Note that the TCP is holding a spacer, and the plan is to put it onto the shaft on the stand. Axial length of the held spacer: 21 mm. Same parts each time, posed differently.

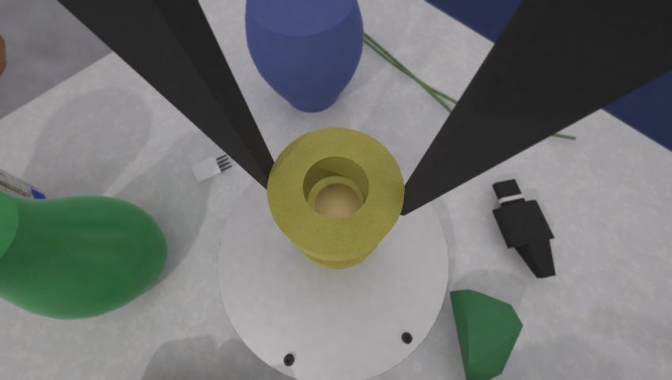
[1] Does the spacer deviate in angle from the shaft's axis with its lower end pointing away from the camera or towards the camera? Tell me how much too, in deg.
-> 0 deg

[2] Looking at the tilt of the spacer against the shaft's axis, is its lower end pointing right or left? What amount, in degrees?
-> 1 deg left

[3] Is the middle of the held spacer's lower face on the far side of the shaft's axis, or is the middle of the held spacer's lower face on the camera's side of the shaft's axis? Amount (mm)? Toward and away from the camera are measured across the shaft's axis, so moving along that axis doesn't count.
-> 0 mm

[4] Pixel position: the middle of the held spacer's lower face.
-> (335,201)

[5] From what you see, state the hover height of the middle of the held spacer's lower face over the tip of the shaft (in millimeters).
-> 3

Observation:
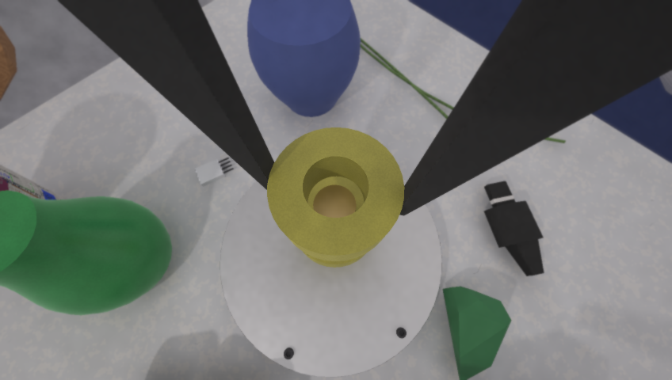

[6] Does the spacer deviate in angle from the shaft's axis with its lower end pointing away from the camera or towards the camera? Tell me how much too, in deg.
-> 0 deg

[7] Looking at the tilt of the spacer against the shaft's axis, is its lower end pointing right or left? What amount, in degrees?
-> 0 deg

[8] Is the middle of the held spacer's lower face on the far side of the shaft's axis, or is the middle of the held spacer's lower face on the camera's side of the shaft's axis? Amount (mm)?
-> 2 mm to the camera's side

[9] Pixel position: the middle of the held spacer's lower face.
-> (335,202)

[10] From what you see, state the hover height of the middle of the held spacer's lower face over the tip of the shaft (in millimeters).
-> 11

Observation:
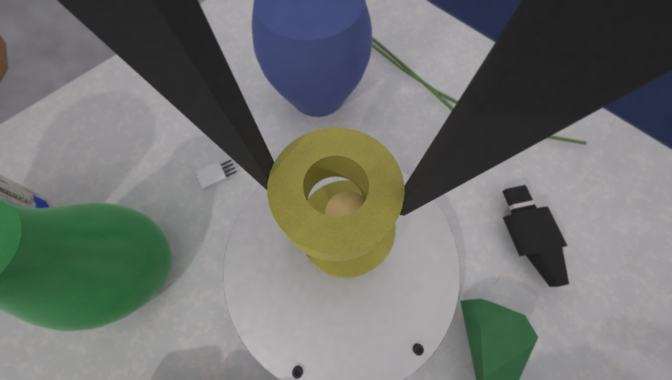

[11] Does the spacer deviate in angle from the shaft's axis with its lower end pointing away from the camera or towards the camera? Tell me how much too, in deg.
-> 2 deg towards

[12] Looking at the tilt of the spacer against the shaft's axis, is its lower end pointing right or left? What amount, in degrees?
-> 1 deg left

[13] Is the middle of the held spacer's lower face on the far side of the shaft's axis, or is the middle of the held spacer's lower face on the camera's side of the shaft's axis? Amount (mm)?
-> 5 mm to the far side

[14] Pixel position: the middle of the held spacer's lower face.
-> (335,202)

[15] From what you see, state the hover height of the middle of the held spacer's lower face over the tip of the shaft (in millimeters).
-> 2

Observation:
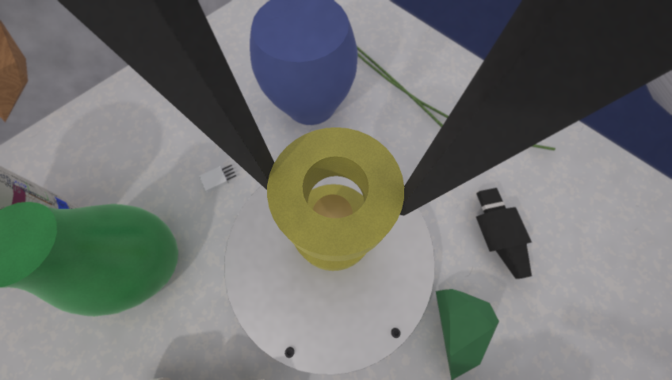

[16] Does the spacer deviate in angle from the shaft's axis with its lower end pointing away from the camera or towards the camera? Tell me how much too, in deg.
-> 0 deg

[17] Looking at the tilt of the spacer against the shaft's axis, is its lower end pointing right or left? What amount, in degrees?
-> 0 deg

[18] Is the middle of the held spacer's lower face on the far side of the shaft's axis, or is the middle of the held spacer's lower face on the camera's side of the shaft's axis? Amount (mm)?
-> 0 mm

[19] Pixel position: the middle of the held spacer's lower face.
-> (335,201)

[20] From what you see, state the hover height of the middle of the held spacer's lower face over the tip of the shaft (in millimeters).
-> 21

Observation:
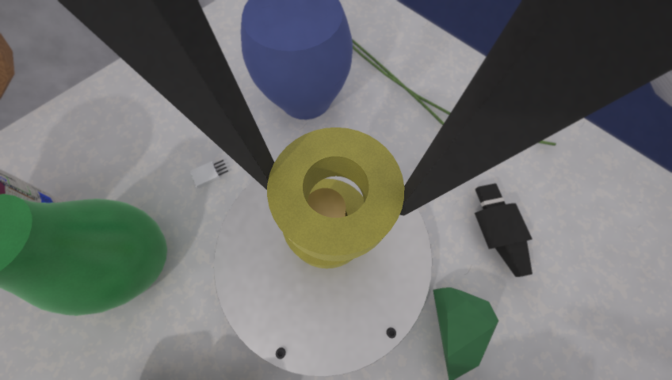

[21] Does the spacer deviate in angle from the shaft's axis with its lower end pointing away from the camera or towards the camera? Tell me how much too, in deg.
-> 0 deg

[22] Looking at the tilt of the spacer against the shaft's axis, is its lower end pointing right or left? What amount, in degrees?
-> 0 deg

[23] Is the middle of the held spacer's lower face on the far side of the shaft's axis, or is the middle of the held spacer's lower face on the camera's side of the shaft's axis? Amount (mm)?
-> 2 mm to the camera's side

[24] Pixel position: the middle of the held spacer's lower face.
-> (335,201)

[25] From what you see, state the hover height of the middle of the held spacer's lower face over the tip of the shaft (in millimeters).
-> 14

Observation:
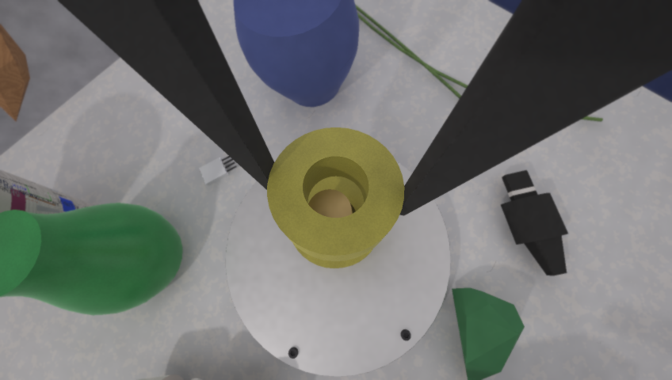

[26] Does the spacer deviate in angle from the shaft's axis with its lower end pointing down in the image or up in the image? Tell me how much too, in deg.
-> 5 deg down

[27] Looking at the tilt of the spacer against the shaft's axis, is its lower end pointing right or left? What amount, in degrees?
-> 6 deg left

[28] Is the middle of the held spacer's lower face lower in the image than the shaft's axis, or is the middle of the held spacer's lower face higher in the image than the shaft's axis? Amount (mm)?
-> 3 mm higher

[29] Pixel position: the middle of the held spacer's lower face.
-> (335,201)

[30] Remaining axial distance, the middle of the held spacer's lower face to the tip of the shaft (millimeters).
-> Hard to tell from nearly end-on: about 1 to 15 mm. A look from the side would settle it.

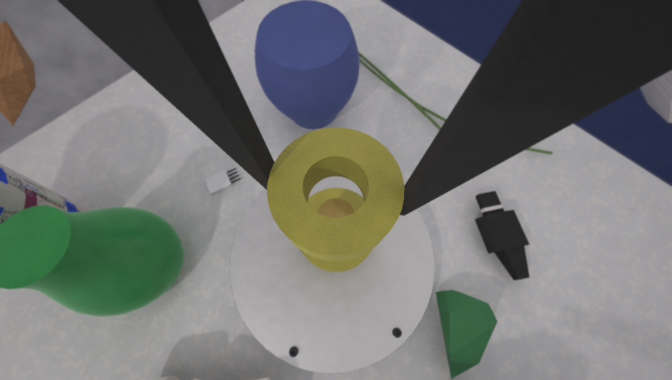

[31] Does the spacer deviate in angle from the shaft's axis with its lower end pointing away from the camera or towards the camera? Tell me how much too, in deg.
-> 0 deg

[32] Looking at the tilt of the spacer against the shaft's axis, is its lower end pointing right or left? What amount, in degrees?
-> 0 deg

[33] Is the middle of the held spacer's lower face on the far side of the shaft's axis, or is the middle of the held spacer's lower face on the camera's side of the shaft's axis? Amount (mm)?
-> 0 mm

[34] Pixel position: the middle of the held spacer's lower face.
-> (335,201)

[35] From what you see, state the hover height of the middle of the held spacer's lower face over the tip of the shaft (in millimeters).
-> 26

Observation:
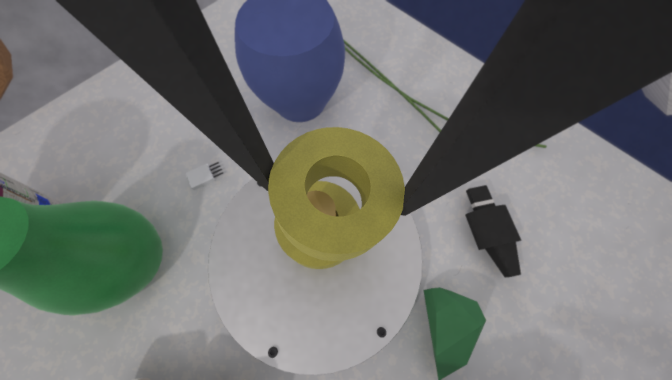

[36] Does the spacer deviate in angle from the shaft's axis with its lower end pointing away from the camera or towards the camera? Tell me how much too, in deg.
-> 0 deg

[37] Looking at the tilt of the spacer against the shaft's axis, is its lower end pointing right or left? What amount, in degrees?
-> 5 deg left

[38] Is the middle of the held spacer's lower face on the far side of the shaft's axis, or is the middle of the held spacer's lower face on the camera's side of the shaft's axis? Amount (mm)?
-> 3 mm to the camera's side

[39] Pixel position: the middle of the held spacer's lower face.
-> (334,201)

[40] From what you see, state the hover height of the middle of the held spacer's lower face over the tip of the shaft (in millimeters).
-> 18
